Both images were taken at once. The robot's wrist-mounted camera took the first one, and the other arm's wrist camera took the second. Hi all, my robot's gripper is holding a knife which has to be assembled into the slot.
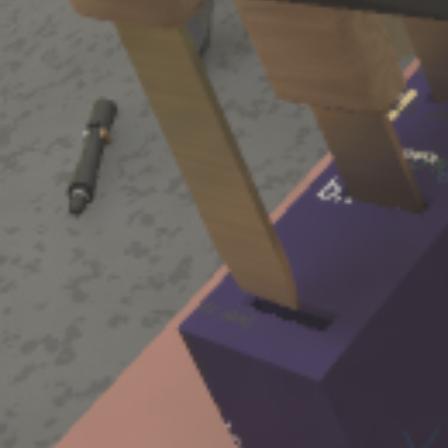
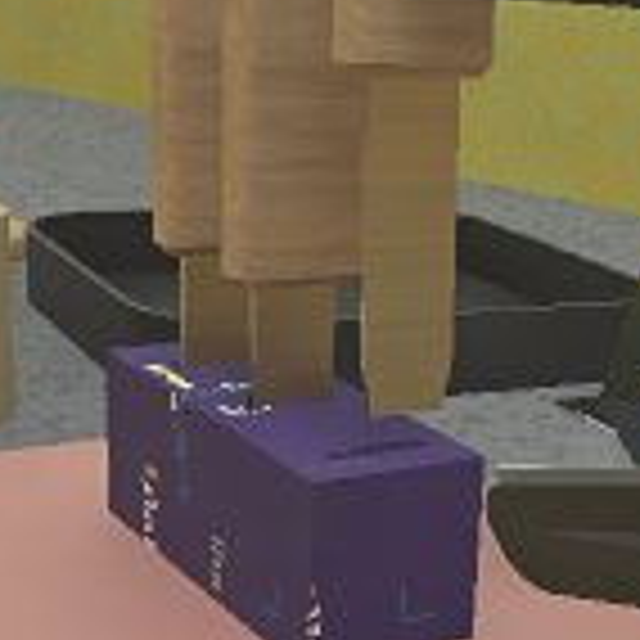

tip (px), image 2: x=405, y=412
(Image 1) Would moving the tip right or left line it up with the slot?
right
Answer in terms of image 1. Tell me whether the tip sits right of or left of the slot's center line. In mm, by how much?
left, 1.6 mm
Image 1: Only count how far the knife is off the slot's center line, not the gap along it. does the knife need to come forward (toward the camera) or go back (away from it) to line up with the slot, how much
back, 4.5 mm
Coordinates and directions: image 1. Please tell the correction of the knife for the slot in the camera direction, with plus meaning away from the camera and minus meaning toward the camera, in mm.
+4.5 mm
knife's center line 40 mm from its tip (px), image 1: x=167, y=67
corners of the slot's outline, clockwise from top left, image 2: x=325, y=452, x=413, y=439, x=422, y=444, x=333, y=457
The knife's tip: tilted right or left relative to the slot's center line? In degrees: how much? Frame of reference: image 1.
left, 1.2 deg
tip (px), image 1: x=270, y=298
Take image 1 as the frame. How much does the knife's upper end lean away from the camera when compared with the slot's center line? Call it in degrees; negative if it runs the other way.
1.4
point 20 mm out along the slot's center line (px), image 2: x=379, y=320
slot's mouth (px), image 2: x=374, y=448
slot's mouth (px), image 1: x=287, y=309
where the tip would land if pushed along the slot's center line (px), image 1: x=286, y=332
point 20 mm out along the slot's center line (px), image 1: x=238, y=204
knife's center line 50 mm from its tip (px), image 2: x=413, y=68
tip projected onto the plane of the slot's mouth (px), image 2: x=404, y=453
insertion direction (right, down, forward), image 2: [-0.09, 0.94, 0.32]
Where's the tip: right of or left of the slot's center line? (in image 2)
right
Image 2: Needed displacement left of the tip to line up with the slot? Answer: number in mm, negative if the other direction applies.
4.4
